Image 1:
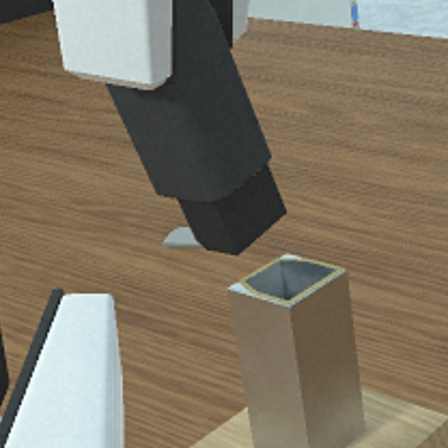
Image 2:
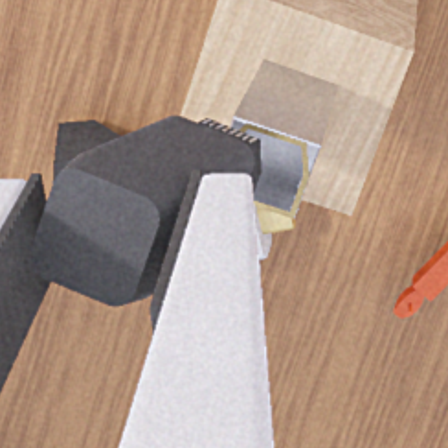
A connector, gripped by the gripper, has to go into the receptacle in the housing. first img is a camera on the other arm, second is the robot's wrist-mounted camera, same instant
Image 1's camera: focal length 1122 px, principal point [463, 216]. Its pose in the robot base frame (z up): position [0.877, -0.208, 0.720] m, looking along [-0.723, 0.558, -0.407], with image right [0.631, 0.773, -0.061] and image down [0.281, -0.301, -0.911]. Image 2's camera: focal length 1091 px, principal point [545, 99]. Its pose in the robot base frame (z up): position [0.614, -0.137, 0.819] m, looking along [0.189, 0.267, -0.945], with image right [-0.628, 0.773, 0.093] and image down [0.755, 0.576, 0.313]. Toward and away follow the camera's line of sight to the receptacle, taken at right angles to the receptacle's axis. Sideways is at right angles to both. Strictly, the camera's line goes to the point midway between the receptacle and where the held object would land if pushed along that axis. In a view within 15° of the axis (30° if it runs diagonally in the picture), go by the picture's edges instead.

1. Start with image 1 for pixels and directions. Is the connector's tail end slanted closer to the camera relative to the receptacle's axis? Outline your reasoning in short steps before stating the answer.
If it were straight, the connector would be seen about 67° from end-on
It's seen about 63° from end-on
Its tail end leans 67 - 63 = 4° closer to the camera, so its tip points farther from the camera
Answer: Yes
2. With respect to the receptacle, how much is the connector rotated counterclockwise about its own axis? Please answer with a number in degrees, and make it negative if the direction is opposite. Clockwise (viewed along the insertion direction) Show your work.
Across its tip, its midline runs from [212, 252] to [262, 209]
Matched to the receptacle, that would run from [212, 252] to [262, 209]
So it's rolled about 0°
Answer: 0
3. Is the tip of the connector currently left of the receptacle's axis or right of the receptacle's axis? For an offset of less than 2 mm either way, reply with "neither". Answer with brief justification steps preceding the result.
Tip at [238, 230], receptacle at [287, 277]
Gap along the axis ≈ 12.5 mm
Pushed straight in, it lands at [247, 288]
Its miss has a component of 41.3 px left
Scale that way ≈ 5.17 px/mm
Offset = 41.3 / 5.17 = 8.0 mm
Answer: Left
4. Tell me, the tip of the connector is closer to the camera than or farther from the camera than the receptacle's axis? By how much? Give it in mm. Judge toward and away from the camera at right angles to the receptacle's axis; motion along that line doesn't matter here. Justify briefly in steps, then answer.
Image 1: tip at [238, 230], receptacle at [287, 277]
Image 2: tip at [222, 162], receptacle at [264, 169]
Let g be the gap along the axis, d the offset away from image 1's camera, and s the offset to the right in image 1
s ≈ -8.0 mm
In image 1 it looks 10.3 mm out along the axis: 0.9 g + 0.44 d + 0.01 s = 10.3
In image 2 it looks 1.4 mm out along the axis: 0.4 g - 0.69 d + 0.6 s = 1.4
Solving: g = 12.4 mm, d = -1.8 mm
Answer: Closer, 1.8 mm
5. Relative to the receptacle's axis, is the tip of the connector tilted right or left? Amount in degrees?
Right, 12°
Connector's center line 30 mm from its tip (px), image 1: [178, 92]
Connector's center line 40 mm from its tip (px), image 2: [120, 222]
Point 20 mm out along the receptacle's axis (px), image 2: [246, 212]
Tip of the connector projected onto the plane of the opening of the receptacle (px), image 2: [234, 138]
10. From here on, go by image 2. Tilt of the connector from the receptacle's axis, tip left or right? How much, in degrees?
Right, 13°
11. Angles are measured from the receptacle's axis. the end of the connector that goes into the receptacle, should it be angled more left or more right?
left
